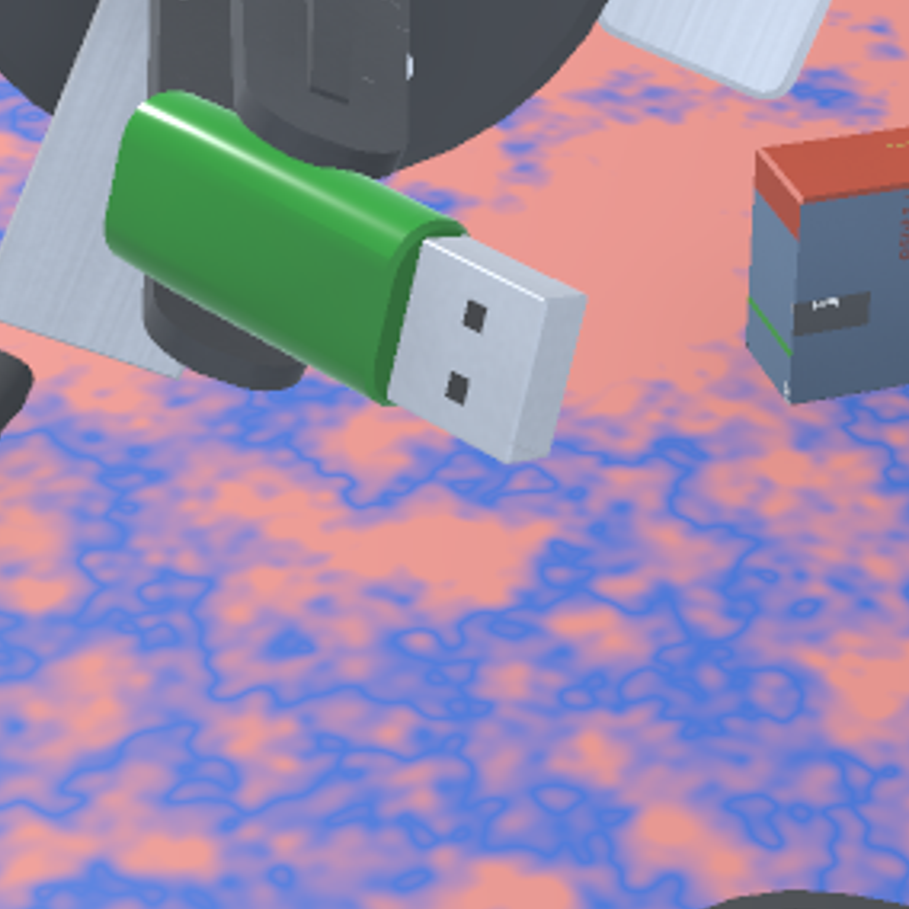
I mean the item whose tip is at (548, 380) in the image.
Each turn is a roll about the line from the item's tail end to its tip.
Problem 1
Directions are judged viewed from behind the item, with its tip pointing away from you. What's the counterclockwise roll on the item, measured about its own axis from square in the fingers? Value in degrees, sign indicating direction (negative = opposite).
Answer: -2.7
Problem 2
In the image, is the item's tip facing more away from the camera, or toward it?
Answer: toward
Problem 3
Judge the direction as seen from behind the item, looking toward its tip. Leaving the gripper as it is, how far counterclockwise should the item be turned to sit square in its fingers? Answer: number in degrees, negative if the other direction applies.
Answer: 2.7
